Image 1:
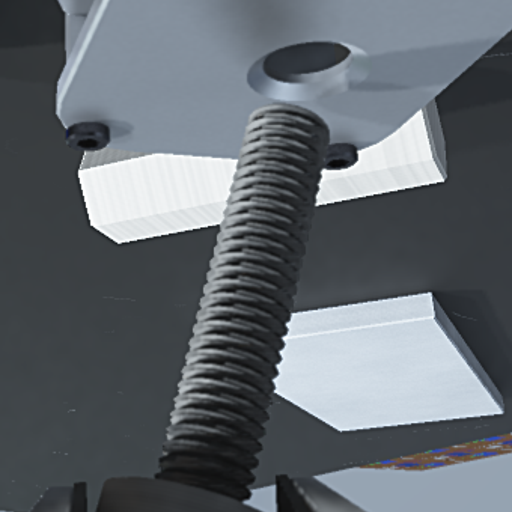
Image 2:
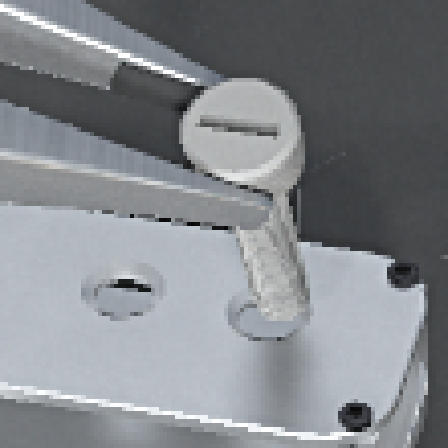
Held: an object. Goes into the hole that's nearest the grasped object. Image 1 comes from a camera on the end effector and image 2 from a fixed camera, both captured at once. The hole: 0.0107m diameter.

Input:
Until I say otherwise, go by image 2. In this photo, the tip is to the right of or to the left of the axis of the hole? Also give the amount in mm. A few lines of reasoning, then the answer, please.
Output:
Tip at [281, 296], hole at [268, 311]
Gap along the axis ≈ 5.7 mm
Pushed straight in, it lands at [283, 321]
Its miss has a component of 13.8 px right
Scale that way ≈ 5.85 px/mm
Offset = 13.8 / 5.85 = 2.4 mm
Answer: 2.4 mm right

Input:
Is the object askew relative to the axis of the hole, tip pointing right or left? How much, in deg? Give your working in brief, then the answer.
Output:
Tip at [281, 296]
50 mm back along its center line: [243, 142]
If it were straight, that would be at [270, 67]
The difference has a component of 30.5 px left
At about 6.25 px/mm, that's 30.5 / 6.25 = 4.9 mm
Its rear end leans asin(4.9 / 50) = 6° that way, so its tip points right
Answer: 6° right

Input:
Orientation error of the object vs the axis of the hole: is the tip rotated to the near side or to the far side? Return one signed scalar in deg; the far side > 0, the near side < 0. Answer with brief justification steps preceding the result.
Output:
If it were straight, the object would be seen about 47° from end-on
It's seen about 30° from end-on
Its rear end leans 47 - 30 = 17° to the near side, so its tip points to the far side
Answer: 17

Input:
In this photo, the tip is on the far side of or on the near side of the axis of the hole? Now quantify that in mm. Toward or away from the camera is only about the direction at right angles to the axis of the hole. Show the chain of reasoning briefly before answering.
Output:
Image 2: tip at [281, 296], hole at [268, 311]
Image 1: tip at [289, 125], hole at [308, 72]
Let g be the gap along the axis, d the offset away from image 2's camera, and s the offset to the right in image 2
s ≈ 2.4 mm
In image 2 it looks 2.4 mm out along the axis: 0.73 g + 0.68 d = 2.4
In image 1 it looks -2.9 mm across the axis (right is positive): 0.98 d - 0.18 s = -2.9
Solving: g = 5.6 mm, d = -2.5 mm
Answer: 2.5 mm to the near side

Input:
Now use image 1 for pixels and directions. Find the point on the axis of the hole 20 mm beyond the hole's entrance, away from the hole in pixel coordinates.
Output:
[327, 232]

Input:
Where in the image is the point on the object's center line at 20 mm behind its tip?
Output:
[253, 276]

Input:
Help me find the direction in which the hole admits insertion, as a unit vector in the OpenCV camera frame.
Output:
[-0.04, -0.91, 0.41]

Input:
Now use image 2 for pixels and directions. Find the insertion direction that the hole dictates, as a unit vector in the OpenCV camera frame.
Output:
[0.08, 0.79, 0.61]

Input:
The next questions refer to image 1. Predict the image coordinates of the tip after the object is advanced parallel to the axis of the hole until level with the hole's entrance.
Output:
[285, 82]

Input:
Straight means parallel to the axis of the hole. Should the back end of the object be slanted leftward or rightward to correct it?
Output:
It should be slanted rightward.

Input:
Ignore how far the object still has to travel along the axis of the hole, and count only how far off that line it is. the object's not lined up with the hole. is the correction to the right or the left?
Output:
to the right

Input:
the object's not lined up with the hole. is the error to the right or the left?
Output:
to the left
